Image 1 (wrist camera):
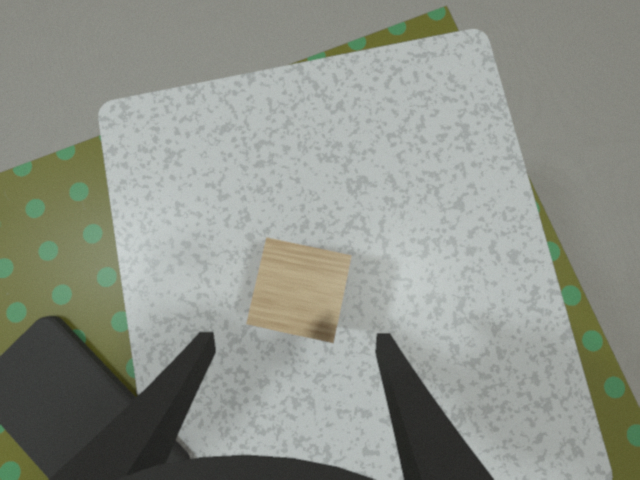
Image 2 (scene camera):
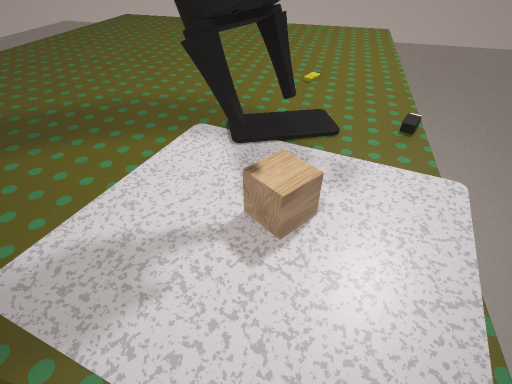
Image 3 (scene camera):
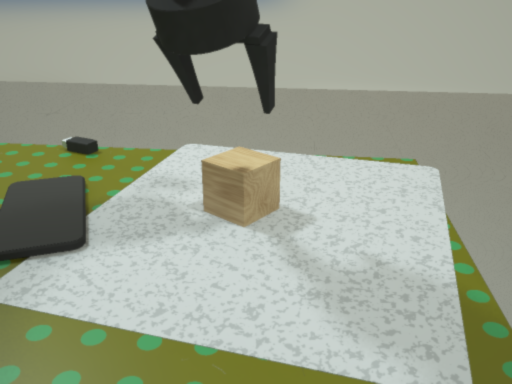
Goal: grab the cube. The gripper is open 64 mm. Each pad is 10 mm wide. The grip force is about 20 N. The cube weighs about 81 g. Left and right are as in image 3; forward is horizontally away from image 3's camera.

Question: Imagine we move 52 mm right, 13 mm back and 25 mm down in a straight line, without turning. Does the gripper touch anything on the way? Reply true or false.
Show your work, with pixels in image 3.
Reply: Path of the gripper's tip: [232, 105] to [294, 139]
Height above the table: 104 mm to 79 mm
Nothing is in the way.
Answer: false
